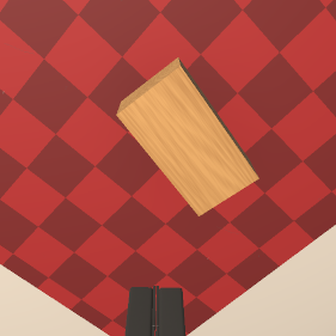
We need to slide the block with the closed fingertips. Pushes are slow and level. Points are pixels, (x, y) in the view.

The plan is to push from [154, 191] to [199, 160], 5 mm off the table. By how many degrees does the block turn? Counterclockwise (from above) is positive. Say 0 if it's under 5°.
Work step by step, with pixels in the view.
In the view, it goes mostly right.
The center of mass is at [188, 139]. Projected to the push's height, it's at [188, 134].
The push's line passes below the center of mass.
Pushing right, below the center of mass, turns it counterclockwise.
Answer: 34
